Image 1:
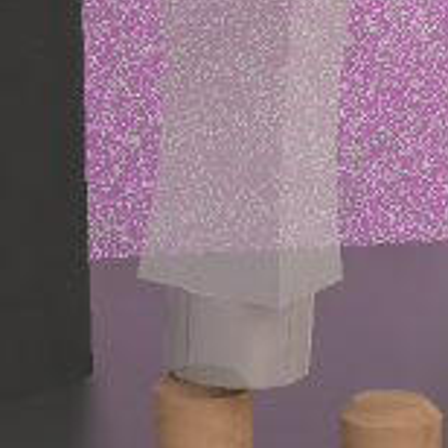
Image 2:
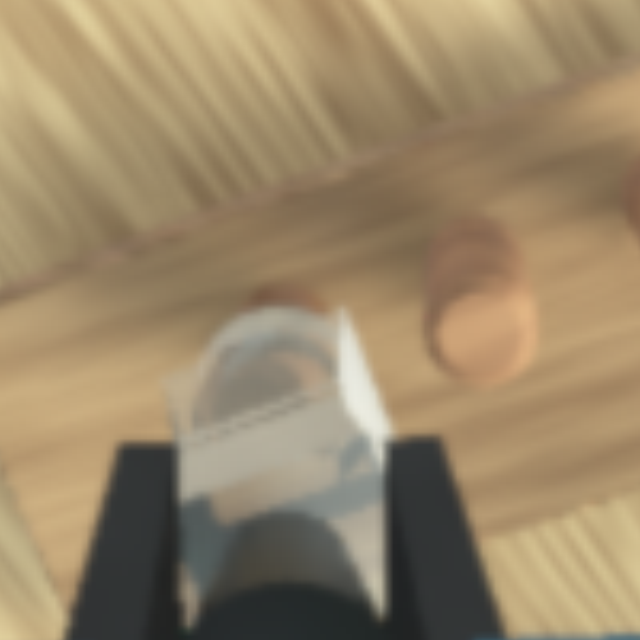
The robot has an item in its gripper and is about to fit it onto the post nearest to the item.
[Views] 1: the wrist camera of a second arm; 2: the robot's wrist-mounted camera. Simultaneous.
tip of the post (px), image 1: (201, 373)
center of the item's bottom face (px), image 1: (236, 366)
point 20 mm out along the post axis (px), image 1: (198, 200)
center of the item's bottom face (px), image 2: (280, 390)
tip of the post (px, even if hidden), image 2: (252, 414)
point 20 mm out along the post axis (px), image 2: (228, 476)
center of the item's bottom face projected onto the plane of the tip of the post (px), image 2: (281, 387)
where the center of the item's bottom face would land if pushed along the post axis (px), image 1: (236, 374)

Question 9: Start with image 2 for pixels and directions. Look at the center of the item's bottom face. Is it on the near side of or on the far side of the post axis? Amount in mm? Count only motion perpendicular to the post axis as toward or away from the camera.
3.6 mm to the near side

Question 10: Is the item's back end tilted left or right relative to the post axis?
right

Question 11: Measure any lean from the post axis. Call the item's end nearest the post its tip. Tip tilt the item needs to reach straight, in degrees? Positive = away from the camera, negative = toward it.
-2.2°
